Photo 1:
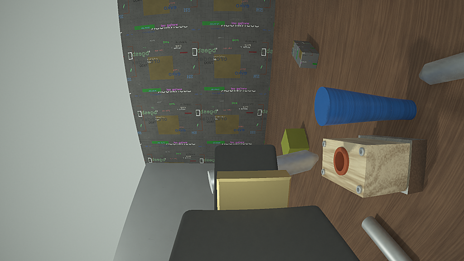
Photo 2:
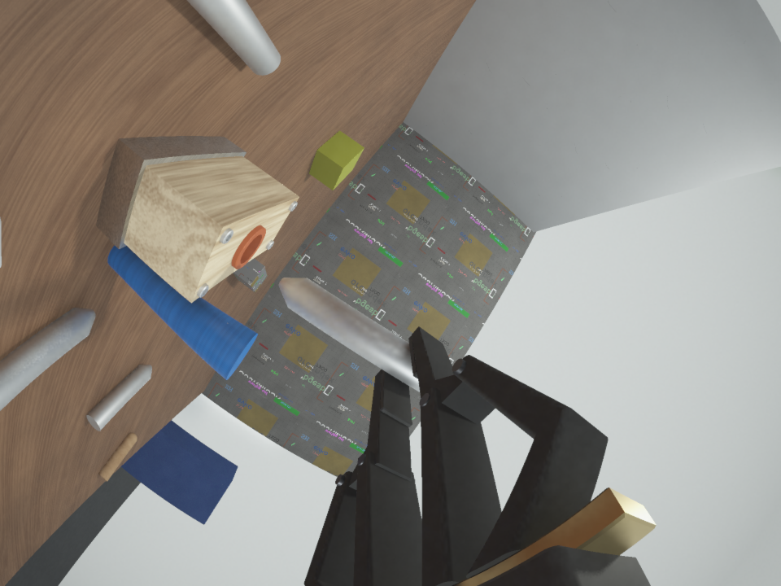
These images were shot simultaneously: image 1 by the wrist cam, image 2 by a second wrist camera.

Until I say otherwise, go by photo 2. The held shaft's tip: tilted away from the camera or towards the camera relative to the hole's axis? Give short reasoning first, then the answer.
If it were straight, the held shaft would be seen about 83° from end-on
It's seen about 69° from end-on
Its tail end leans 83 - 69 = 14° towards the camera, so its tip points away from the camera
So: Away
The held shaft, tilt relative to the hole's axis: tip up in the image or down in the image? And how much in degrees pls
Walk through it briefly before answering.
Tip at [281, 282]
50 mm back along its center line: [362, 335]
If it were straight, that would be at [359, 337]
The difference has a component of 3.5 px up in the image
At about 1.96 px/mm, that's 3.5 / 1.96 = 1.8 mm
Its tail end leans asin(1.8 / 50) = 2° that way, so its tip points down in the image
So: Down, 2 degrees
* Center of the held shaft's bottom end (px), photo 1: [317, 157]
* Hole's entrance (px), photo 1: [339, 161]
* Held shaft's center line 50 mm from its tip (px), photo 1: [265, 170]
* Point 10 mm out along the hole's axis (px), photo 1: [329, 161]
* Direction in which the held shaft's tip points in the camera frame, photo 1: [0.96, -0.17, 0.22]
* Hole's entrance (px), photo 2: [251, 249]
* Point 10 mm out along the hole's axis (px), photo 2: [266, 260]
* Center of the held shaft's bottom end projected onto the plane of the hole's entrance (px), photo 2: [247, 256]
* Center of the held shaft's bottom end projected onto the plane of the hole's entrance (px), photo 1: [339, 156]
